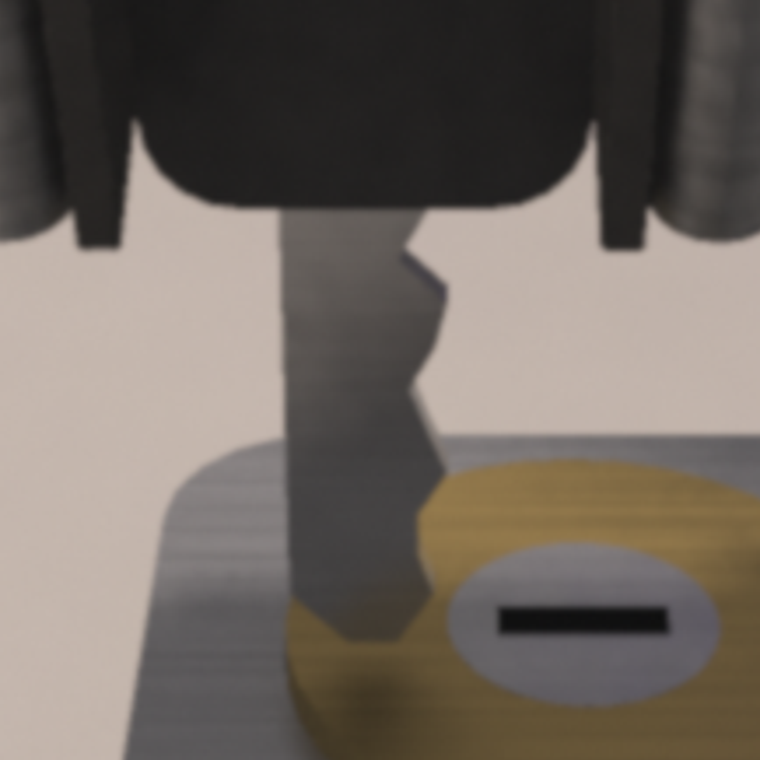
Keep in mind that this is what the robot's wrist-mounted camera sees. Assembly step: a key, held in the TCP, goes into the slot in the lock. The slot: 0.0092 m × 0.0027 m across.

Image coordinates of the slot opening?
(583, 621)
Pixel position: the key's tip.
(372, 631)
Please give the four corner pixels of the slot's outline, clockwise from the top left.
(496, 606), (667, 607), (671, 636), (497, 636)
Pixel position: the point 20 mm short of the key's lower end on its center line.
(367, 295)
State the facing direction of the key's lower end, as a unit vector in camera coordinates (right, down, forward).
[0.01, 0.92, 0.39]
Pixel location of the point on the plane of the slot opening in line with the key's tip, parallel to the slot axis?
(373, 656)
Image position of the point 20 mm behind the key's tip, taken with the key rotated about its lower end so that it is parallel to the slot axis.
(367, 295)
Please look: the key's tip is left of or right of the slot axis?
Left
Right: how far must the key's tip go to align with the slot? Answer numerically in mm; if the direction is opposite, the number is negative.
11.1
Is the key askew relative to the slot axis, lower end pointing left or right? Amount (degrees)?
0 degrees
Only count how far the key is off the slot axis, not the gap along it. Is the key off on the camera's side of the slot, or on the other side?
the camera's side
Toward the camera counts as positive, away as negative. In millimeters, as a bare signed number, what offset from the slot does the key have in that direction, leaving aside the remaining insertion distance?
3.3
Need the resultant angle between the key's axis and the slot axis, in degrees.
0
